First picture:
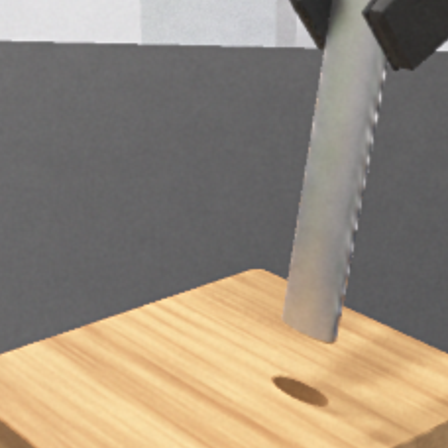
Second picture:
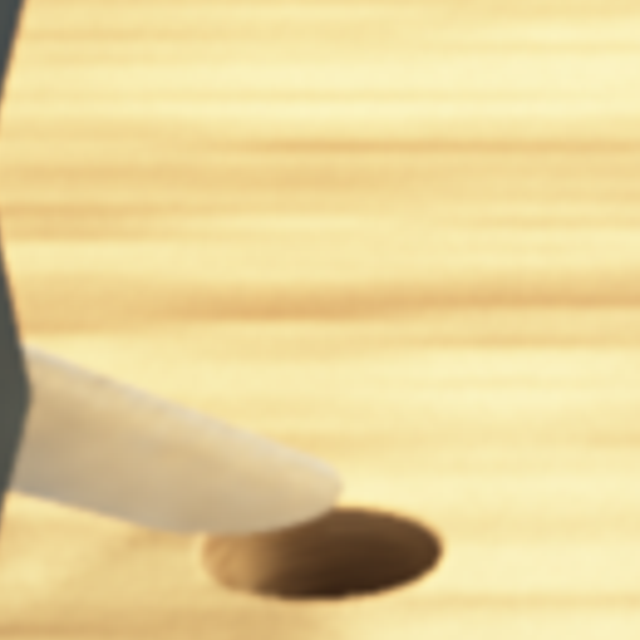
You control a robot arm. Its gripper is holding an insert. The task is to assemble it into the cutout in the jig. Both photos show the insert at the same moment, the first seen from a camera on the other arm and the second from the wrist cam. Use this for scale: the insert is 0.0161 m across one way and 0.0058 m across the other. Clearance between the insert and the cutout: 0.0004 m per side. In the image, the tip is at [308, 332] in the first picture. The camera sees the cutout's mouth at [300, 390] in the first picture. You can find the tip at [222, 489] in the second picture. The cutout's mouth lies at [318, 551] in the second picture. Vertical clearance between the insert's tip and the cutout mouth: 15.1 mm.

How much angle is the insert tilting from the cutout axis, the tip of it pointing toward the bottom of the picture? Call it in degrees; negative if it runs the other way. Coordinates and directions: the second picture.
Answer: -9
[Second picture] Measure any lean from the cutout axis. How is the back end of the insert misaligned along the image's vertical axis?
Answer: Tilted down
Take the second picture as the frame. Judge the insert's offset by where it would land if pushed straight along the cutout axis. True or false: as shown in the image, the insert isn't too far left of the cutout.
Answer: False
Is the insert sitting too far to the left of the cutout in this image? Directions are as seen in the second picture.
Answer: Yes
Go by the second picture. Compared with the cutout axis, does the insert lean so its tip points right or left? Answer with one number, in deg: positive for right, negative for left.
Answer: 0
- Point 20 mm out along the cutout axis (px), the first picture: [303, 308]
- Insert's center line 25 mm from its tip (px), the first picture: [327, 219]
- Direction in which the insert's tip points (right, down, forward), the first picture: [-0.11, 0.90, 0.42]
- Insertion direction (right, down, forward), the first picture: [0.02, 0.86, 0.51]
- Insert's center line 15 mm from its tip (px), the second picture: [130, 460]
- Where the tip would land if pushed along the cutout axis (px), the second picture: [293, 550]
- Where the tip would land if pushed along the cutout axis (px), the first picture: [305, 393]
